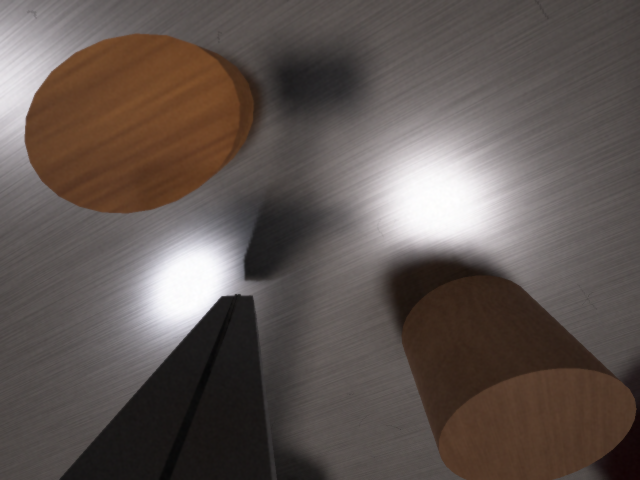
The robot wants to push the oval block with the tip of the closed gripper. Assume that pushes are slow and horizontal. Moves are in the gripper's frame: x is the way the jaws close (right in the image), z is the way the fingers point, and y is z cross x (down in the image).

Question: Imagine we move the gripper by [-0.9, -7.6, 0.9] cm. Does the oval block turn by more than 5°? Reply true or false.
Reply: true

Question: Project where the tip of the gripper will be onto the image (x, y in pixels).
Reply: [169, 84]
